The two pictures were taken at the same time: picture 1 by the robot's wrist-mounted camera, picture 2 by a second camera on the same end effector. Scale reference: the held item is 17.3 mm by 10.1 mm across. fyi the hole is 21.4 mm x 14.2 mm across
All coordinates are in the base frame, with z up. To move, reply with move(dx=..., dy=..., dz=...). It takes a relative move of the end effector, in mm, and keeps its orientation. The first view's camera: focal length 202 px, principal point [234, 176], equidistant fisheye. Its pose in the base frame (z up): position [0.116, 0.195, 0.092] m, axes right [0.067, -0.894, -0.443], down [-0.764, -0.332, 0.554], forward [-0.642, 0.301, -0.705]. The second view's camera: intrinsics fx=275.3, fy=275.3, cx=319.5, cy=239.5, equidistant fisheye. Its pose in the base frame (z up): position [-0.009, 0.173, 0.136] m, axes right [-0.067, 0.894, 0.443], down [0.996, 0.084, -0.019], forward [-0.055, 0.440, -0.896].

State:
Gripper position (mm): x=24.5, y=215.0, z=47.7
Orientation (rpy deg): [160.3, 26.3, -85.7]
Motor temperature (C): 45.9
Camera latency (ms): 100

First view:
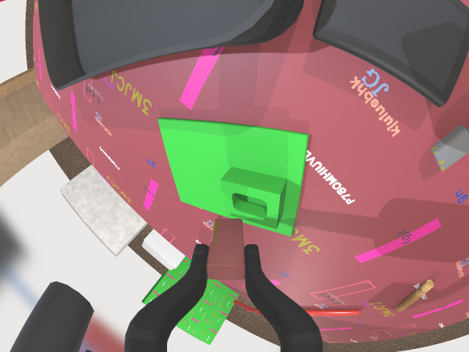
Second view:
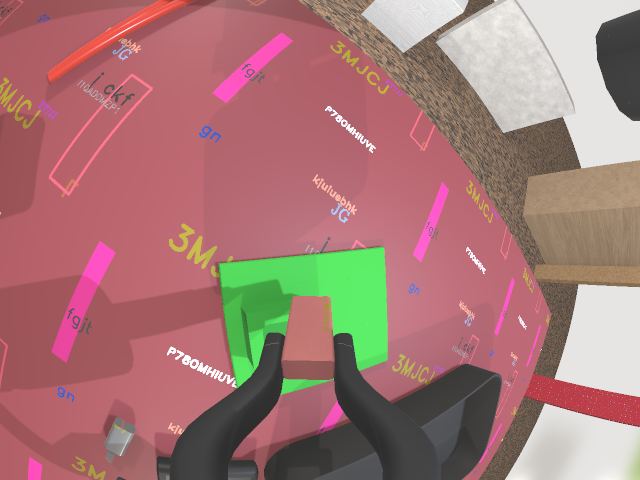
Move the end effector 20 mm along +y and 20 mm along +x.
move(dx=20.0, dy=20.0, dz=0.0)
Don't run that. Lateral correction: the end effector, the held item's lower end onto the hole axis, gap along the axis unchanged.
move(dx=16.2, dy=-8.9, dz=0.0)
